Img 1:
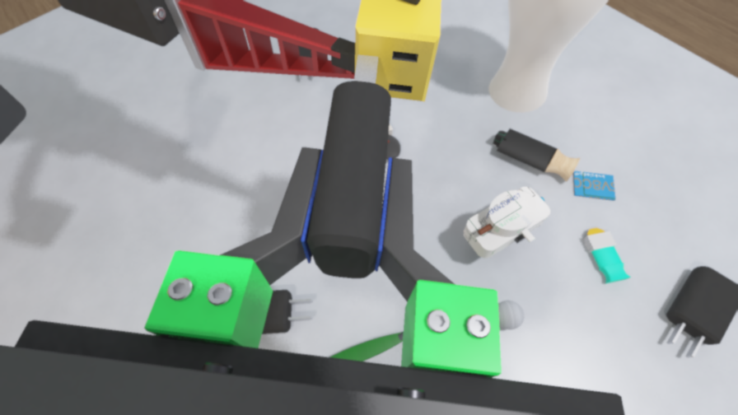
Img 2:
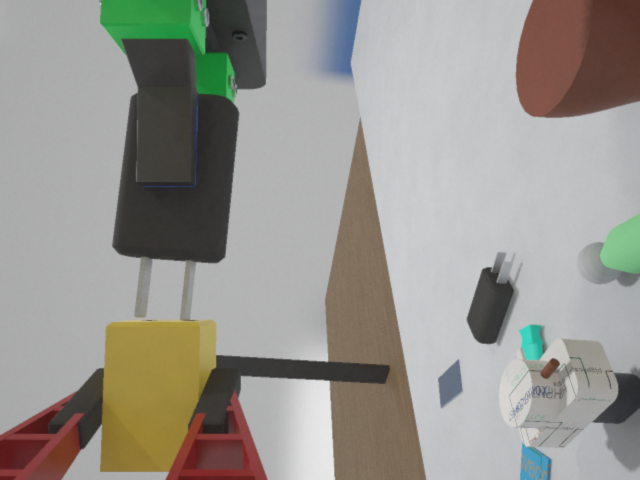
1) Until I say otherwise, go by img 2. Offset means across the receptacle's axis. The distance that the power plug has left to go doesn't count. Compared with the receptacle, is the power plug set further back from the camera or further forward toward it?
Further forward
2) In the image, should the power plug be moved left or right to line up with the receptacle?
Right
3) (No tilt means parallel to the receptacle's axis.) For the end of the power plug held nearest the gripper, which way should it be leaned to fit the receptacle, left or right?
left
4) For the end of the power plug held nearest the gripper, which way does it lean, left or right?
right
